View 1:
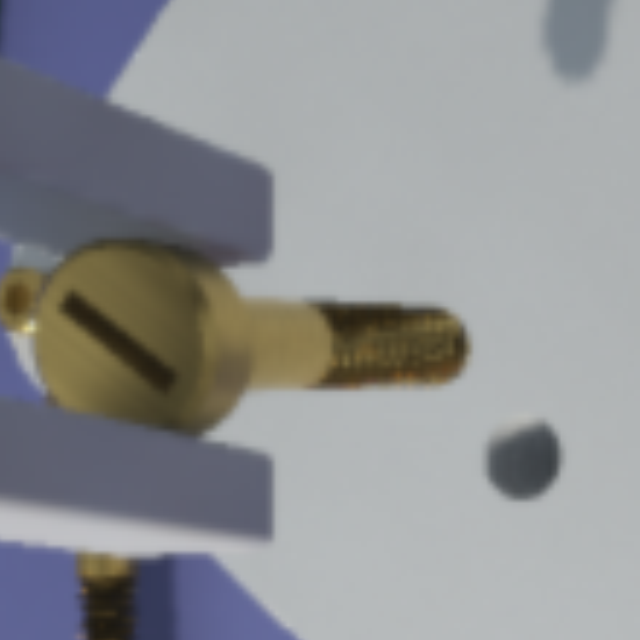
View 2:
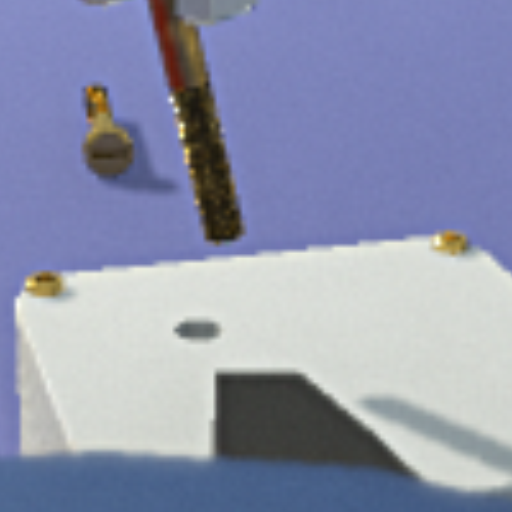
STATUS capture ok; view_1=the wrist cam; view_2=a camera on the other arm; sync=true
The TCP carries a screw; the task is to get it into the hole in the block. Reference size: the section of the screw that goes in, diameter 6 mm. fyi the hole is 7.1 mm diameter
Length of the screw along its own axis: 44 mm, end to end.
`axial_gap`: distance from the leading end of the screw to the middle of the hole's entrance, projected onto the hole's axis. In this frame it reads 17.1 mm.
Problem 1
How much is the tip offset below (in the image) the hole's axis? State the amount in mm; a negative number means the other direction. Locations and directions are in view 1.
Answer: -6.4
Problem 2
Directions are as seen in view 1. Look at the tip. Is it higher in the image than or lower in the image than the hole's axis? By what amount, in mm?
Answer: Higher, 6.4 mm
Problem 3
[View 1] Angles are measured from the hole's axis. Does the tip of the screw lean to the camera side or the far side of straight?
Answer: It leans to the far side, by 11°.
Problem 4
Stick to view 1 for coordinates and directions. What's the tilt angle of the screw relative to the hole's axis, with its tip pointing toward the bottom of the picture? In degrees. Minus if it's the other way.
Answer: -7
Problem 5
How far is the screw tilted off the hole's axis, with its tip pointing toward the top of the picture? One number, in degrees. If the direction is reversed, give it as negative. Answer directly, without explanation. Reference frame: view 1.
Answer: 7
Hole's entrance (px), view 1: [522, 457]
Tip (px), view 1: [434, 346]
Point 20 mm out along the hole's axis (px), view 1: [386, 422]
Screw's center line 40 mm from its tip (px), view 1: [151, 342]
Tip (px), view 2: [225, 235]
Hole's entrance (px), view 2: [198, 330]
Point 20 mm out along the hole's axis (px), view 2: [199, 202]
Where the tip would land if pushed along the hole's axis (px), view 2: [223, 346]
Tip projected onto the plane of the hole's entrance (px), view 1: [547, 383]
